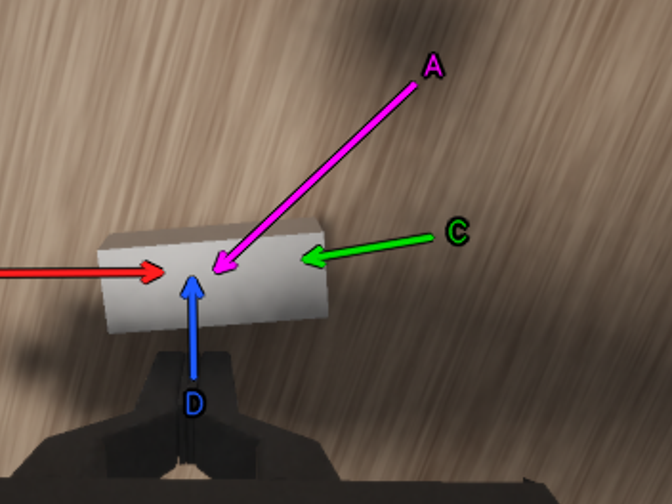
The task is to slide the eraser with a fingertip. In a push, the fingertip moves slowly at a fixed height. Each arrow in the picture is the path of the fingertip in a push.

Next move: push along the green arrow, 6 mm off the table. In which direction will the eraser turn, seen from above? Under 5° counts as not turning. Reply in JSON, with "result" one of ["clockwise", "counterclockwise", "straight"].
{"result": "straight"}

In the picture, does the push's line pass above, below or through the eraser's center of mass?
Through it

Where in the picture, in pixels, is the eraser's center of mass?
(214, 273)

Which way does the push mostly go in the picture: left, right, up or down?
left
